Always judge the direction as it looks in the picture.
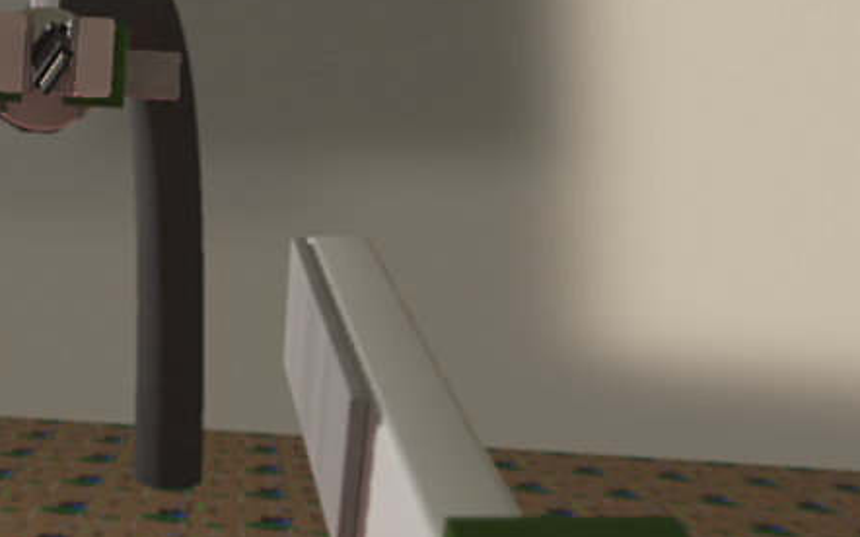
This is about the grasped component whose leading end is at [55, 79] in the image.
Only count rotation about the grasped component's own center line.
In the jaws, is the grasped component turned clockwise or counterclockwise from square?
clockwise
